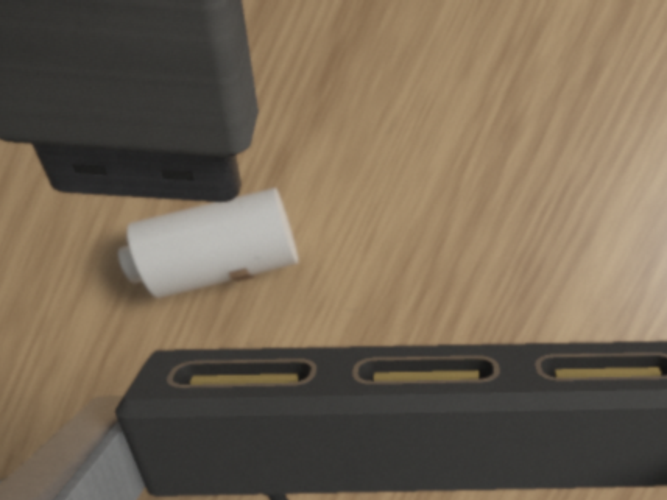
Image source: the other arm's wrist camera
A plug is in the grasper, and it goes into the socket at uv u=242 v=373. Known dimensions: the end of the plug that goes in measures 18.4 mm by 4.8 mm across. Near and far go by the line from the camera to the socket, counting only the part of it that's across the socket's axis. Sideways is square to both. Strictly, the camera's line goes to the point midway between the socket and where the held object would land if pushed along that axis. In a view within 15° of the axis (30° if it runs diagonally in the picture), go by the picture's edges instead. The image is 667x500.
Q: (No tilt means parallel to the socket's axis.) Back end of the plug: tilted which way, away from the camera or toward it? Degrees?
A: Toward the camera, 18°
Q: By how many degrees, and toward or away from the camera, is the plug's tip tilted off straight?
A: 18 degrees, away from the camera.
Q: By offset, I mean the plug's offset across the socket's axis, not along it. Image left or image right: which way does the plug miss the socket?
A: Image left
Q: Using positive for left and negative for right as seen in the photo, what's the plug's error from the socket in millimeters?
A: +4.8 mm
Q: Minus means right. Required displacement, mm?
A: -4.8 mm
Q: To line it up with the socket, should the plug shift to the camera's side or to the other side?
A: the other side
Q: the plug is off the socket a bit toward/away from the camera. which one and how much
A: toward, 8.5 mm
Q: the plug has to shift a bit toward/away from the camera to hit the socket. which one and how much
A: away, 8.5 mm
